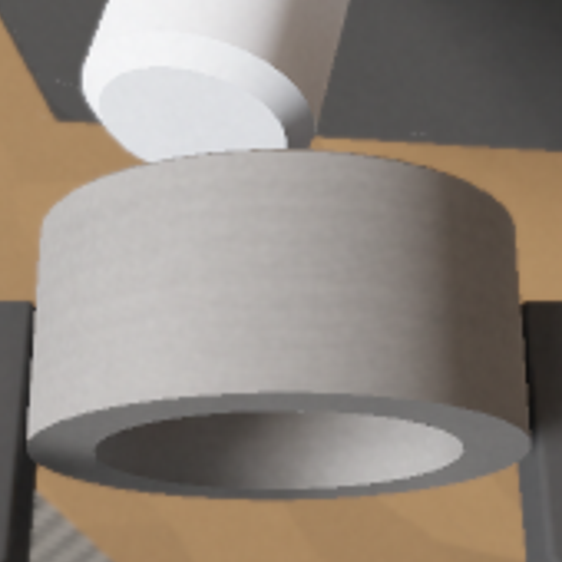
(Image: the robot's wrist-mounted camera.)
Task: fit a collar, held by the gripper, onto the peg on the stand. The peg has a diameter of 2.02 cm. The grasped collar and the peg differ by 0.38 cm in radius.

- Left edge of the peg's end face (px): (98, 99)

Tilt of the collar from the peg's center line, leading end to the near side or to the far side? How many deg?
9° to the near side

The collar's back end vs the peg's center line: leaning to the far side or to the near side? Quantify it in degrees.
9° to the far side

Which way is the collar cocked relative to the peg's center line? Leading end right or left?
Left

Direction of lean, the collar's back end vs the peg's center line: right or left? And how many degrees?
14° right
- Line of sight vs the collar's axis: 70°
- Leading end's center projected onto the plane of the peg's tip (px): (300, 157)
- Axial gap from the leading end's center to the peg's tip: 0.80 cm
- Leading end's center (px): (278, 238)

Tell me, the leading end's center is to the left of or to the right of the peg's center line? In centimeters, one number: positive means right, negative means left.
0.94
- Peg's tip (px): (191, 126)
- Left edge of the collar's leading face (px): (41, 229)
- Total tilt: 17°
